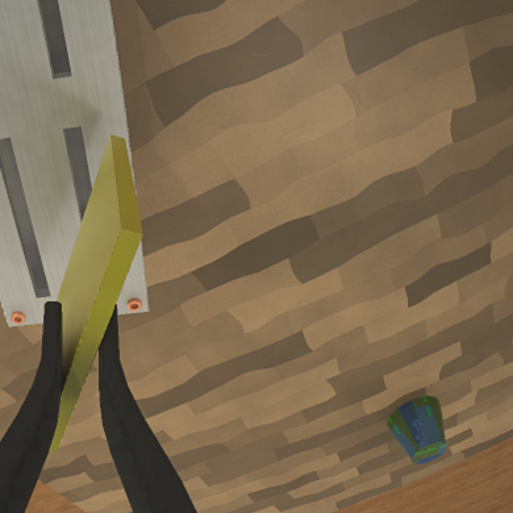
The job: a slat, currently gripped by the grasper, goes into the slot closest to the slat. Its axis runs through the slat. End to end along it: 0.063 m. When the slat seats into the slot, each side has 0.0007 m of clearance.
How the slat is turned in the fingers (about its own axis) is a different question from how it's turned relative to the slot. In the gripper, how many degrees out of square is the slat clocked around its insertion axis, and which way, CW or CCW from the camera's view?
16° CW
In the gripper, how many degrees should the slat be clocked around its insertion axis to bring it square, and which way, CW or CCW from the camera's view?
16° CCW
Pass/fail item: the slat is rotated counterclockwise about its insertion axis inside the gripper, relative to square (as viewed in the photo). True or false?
False
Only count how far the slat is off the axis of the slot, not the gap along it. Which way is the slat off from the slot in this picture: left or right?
left
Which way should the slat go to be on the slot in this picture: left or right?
right
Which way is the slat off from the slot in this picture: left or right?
left
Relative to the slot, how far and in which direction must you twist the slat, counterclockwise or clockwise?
Twist it 25° counterclockwise.
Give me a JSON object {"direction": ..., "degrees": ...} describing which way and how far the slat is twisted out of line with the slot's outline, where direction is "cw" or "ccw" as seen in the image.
{"direction": "cw", "degrees": 25}
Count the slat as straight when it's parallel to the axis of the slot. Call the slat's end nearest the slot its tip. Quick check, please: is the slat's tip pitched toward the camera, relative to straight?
No
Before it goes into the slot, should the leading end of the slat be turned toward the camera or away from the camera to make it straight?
toward
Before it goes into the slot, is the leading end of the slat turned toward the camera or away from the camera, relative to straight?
away
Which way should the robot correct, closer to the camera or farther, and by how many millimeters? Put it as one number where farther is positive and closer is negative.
+4.1 mm
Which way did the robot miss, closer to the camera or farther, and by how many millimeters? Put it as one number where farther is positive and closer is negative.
-4.1 mm
